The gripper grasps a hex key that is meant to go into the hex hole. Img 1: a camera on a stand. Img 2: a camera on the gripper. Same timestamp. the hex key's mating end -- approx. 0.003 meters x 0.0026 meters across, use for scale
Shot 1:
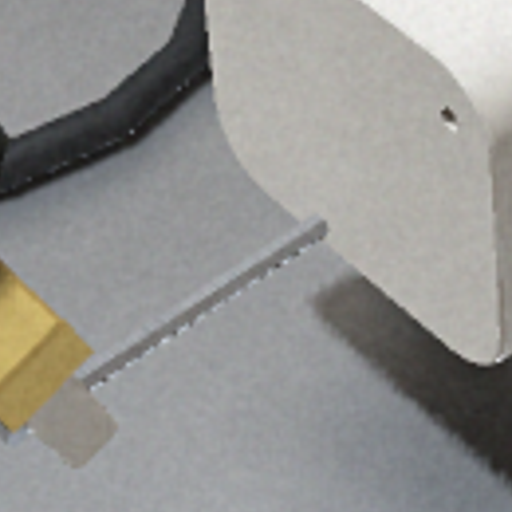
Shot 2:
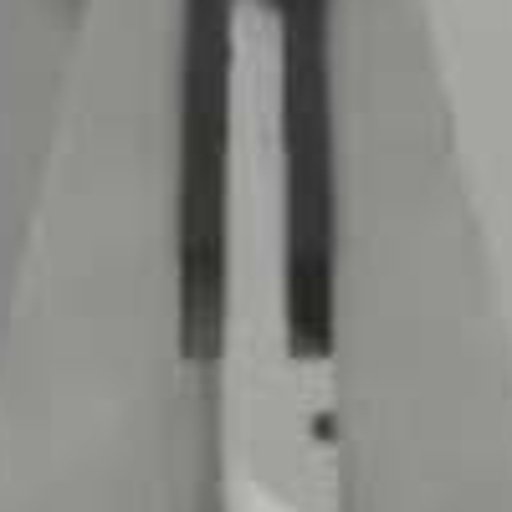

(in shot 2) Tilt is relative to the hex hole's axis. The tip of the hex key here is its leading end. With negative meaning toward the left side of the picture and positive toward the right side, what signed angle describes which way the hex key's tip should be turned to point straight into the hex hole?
-3°

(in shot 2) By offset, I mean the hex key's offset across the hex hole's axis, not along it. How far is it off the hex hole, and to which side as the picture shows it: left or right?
3.5 mm to the left

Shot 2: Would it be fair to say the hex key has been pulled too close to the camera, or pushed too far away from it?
pushed

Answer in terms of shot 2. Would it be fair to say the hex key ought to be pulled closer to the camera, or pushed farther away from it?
pulled
